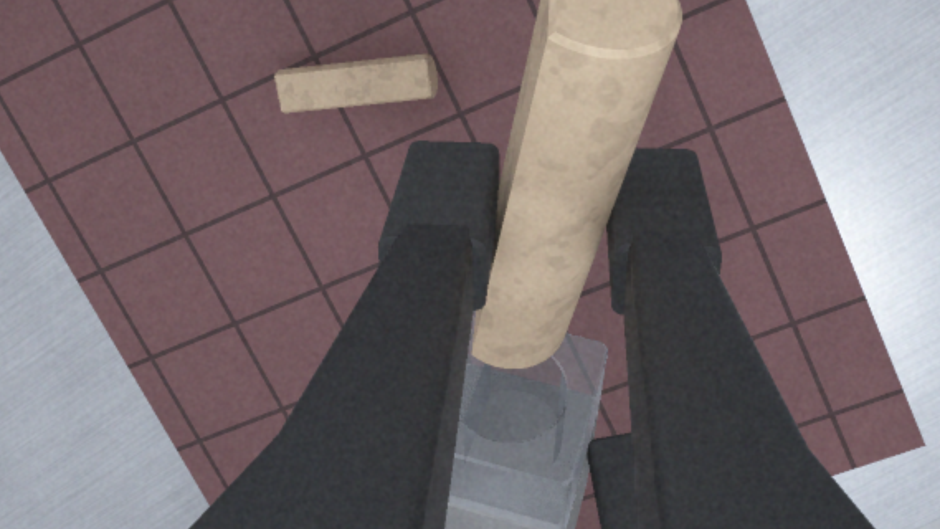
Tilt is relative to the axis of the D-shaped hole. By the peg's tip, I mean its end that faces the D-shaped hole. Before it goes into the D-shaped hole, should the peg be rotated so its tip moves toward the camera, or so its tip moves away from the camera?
It should be rotated so its tip moves toward the camera.
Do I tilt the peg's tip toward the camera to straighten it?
Yes.
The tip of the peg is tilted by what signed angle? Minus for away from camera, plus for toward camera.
-4°
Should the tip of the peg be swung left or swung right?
It should be swung right.
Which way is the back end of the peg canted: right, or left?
It's canted right.
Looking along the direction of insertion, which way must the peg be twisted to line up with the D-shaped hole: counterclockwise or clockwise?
clockwise
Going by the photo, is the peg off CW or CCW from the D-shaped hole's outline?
It's off 14° CCW.
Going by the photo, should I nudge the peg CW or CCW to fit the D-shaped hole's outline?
Nudge it 14° CW.
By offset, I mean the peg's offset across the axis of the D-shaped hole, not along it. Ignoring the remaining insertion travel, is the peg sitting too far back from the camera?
No.
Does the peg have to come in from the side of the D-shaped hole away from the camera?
No
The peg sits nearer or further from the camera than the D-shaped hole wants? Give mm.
Nearer, 4.0 mm.
